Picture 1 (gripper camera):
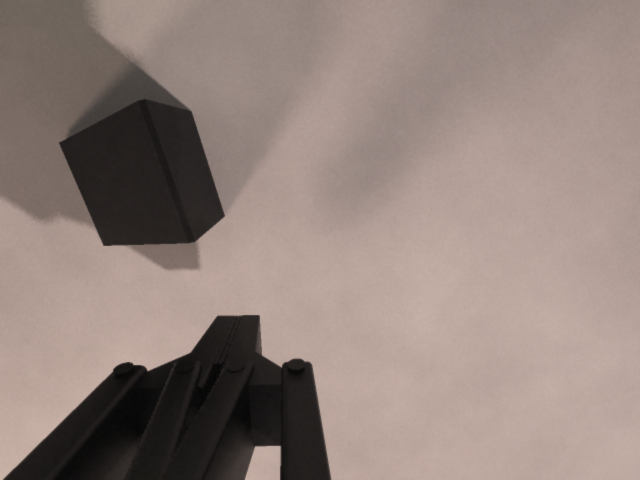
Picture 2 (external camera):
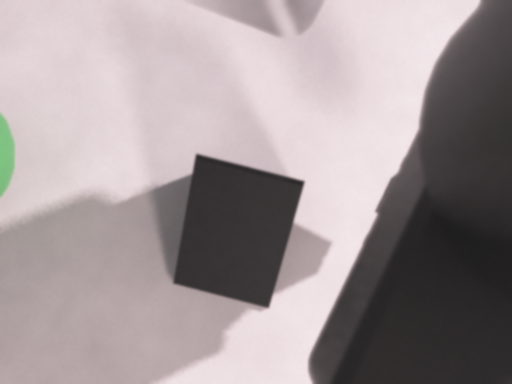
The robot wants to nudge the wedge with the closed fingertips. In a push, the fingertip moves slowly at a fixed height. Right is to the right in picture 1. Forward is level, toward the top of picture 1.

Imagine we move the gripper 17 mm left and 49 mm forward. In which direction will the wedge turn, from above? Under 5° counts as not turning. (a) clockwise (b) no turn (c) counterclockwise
c

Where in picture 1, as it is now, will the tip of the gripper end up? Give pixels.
(174, 199)

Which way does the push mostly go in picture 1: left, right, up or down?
up

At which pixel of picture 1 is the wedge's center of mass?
(150, 180)

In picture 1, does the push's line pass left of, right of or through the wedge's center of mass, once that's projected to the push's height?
Right of it

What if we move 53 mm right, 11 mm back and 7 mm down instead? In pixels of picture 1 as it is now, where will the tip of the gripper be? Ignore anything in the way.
(385, 351)

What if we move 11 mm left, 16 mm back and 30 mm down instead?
(232, 333)
